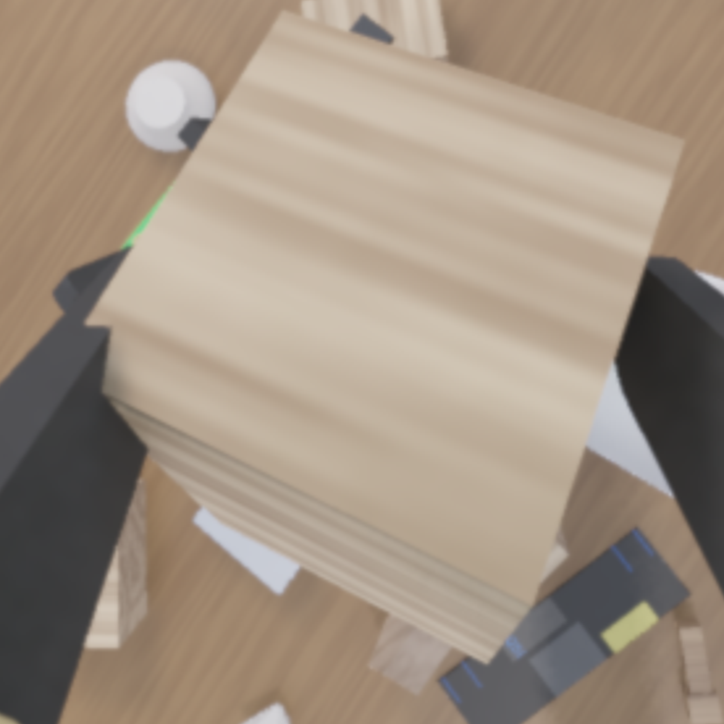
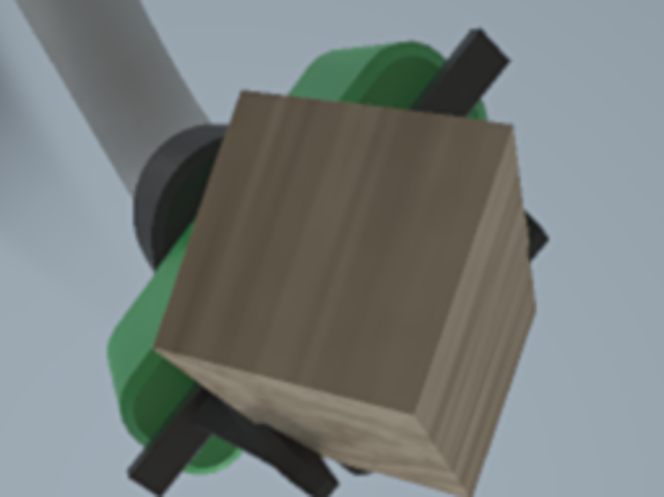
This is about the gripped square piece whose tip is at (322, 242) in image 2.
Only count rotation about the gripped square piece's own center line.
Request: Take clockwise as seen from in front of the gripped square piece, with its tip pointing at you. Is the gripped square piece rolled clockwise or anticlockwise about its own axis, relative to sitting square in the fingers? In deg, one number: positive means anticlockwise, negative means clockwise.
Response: 25
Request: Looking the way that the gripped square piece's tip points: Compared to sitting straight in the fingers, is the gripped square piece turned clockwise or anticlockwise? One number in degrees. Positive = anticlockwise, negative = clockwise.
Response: -25
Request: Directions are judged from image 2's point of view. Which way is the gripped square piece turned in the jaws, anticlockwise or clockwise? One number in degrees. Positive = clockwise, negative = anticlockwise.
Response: -25
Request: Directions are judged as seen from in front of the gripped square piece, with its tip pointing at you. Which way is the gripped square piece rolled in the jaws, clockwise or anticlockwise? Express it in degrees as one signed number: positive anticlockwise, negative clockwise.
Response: 25
